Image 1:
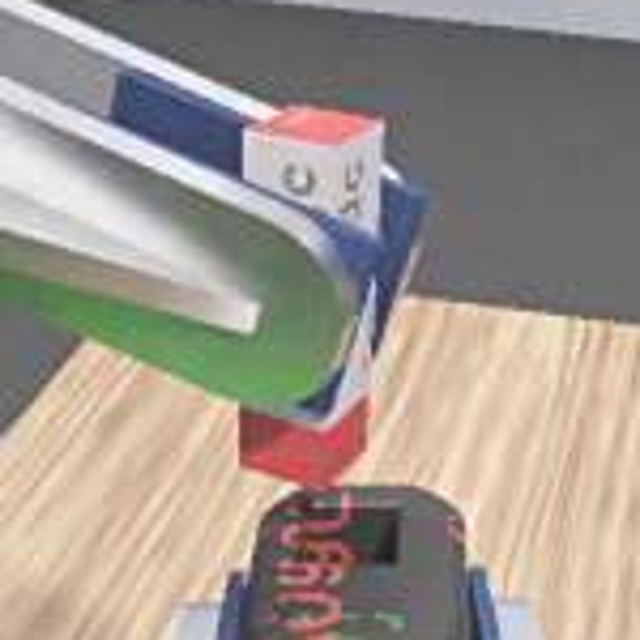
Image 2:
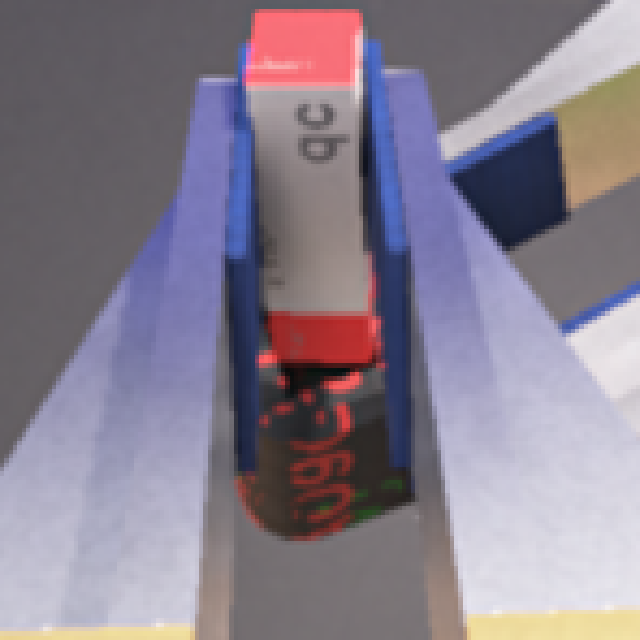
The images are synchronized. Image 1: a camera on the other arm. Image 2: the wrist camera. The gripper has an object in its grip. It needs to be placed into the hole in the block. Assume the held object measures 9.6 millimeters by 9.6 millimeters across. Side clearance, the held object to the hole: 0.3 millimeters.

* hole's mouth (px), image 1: (347, 531)
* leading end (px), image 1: (303, 457)
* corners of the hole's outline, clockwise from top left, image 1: (303, 503), (397, 504), (395, 561), (294, 560)
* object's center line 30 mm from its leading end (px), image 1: (312, 181)
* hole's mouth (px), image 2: (318, 335)
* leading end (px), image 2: (325, 320)
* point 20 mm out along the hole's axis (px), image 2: (314, 207)
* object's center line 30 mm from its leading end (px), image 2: (308, 93)
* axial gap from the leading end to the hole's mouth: 8.4 mm
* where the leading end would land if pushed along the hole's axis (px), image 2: (326, 372)
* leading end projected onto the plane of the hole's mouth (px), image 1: (306, 527)
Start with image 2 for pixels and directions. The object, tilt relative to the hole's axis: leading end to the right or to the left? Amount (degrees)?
right, 2°
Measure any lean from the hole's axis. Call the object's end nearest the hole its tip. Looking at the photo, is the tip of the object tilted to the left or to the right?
To the right.
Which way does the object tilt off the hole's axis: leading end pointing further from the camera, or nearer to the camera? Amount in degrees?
nearer, 3°
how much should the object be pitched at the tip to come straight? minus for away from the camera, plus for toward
-3°
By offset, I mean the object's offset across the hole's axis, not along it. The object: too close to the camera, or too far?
Too close
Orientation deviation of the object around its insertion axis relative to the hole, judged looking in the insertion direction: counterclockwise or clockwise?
clockwise
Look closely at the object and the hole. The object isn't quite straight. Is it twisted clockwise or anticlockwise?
clockwise
